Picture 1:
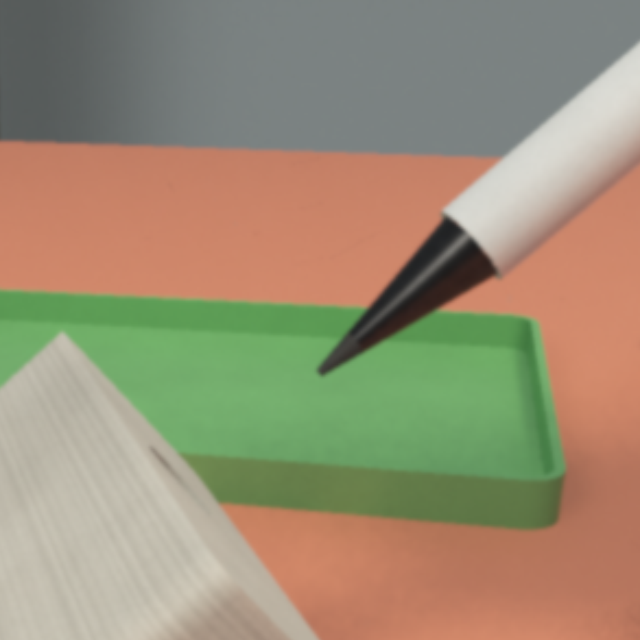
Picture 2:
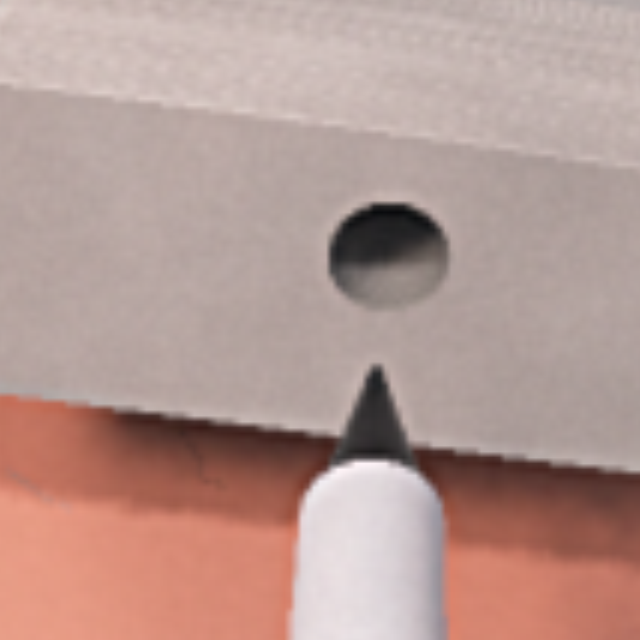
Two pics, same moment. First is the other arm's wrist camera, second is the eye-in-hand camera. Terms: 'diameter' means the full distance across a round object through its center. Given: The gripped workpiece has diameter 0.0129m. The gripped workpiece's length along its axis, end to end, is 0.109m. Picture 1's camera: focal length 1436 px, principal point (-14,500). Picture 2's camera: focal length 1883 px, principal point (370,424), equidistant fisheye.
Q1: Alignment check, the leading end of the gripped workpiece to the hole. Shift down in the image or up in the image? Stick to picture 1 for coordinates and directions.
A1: Up
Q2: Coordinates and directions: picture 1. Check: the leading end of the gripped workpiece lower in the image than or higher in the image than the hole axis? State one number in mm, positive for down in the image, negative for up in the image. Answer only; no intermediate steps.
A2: 1
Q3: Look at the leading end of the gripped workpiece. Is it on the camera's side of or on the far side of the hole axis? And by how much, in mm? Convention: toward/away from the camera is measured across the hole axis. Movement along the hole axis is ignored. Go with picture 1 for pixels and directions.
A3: 1 mm to the camera's side
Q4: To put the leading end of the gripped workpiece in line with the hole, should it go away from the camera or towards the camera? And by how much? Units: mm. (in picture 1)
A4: 1 mm away
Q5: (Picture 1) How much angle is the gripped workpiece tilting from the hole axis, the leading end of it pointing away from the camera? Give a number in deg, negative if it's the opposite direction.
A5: 2
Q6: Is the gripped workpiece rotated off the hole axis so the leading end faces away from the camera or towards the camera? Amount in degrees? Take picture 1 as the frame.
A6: 2 deg away
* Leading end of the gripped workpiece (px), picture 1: (318,373)
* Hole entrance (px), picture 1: (180,480)
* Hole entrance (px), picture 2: (389,257)
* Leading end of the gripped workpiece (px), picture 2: (376,371)
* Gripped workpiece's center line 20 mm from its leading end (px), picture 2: (373,476)
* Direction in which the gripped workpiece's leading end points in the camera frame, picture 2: [0.02, -0.51, 0.86]
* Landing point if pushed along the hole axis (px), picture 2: (371,261)
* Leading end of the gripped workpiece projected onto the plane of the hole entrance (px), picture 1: (186,488)
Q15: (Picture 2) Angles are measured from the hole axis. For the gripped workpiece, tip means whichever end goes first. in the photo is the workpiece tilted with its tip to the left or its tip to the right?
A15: right
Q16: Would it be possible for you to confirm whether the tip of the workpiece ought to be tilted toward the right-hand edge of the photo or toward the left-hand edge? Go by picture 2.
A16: It ought to be tilted toward the left-hand edge.
